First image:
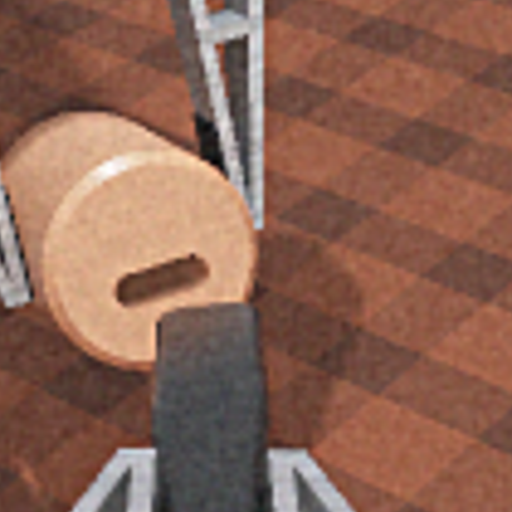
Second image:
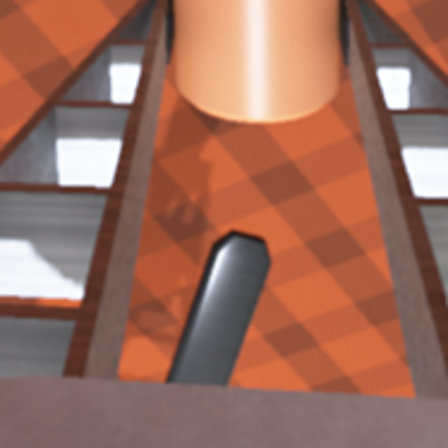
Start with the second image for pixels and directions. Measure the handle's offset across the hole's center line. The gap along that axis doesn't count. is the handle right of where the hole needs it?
no

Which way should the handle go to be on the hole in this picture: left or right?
right

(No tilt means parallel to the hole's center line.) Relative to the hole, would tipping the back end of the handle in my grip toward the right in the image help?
Yes

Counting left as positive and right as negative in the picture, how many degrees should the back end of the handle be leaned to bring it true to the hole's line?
-18°

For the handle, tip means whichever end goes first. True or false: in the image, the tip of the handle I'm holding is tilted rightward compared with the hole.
True

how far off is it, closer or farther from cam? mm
closer, 4.4 mm

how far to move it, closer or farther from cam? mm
farther, 4.4 mm
